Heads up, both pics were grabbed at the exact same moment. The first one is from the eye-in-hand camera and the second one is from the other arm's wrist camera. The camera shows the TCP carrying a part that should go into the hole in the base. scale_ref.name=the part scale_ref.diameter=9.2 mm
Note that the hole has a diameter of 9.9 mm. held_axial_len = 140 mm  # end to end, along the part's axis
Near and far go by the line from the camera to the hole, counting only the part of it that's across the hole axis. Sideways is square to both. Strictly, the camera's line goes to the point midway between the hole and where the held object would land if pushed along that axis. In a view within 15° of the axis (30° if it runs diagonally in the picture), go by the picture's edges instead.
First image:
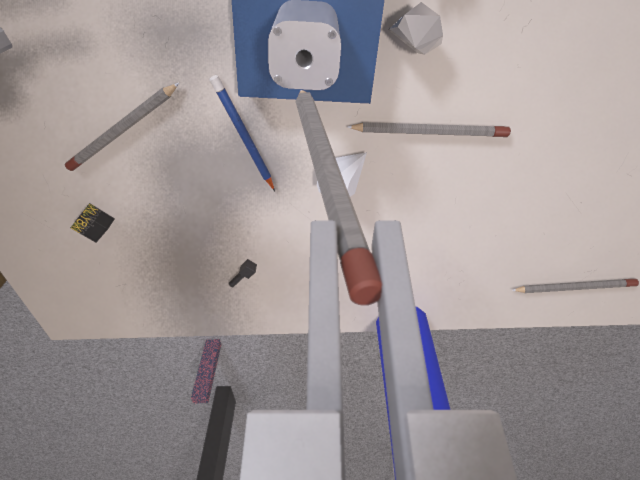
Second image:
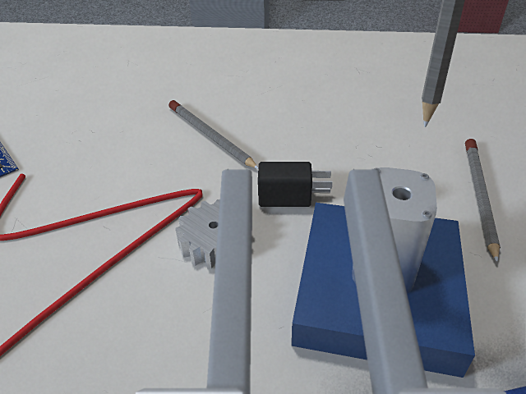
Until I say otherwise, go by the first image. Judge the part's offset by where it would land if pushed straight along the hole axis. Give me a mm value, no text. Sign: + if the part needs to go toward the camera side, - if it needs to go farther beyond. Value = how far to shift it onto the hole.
3.3

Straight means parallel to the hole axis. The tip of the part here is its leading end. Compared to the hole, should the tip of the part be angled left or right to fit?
Right.

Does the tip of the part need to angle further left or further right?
Further right
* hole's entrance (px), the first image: [304, 59]
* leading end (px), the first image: [301, 90]
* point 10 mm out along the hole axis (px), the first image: [303, 64]
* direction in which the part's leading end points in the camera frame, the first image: [-0.15, -0.64, 0.75]
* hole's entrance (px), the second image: [402, 193]
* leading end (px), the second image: [425, 126]
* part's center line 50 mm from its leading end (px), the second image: [449, 17]
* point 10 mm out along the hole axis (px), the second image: [405, 178]
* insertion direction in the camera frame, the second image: [0.03, 0.75, 0.66]
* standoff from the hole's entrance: 43.0 mm
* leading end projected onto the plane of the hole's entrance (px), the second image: [408, 193]
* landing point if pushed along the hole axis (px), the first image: [304, 64]
